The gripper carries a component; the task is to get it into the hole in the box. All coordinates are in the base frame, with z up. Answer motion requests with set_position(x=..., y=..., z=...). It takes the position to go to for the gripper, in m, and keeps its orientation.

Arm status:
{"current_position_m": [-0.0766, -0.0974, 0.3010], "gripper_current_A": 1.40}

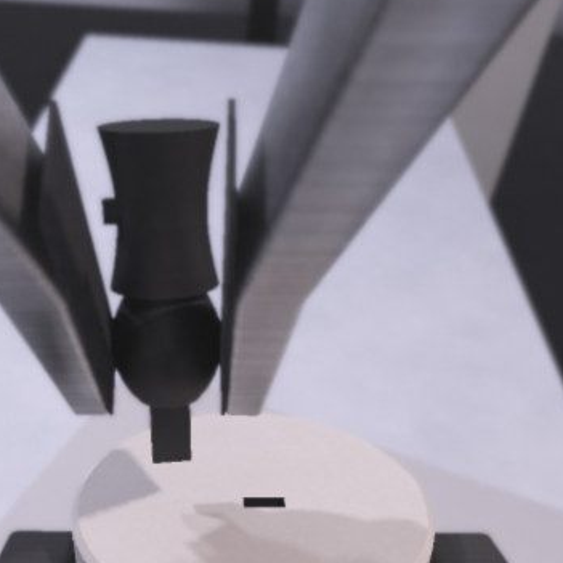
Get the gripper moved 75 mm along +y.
set_position(x=-0.0766, y=-0.0224, z=0.3010)
